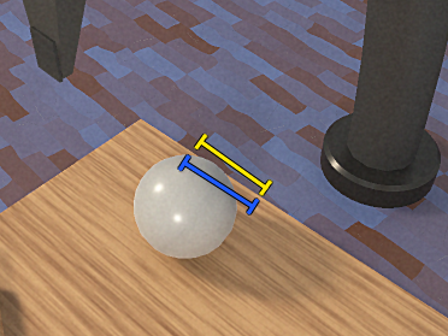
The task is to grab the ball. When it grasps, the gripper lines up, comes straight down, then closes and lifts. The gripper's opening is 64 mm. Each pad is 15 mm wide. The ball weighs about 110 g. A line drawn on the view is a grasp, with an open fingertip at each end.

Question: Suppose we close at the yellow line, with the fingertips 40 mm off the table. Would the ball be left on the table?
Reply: Yes
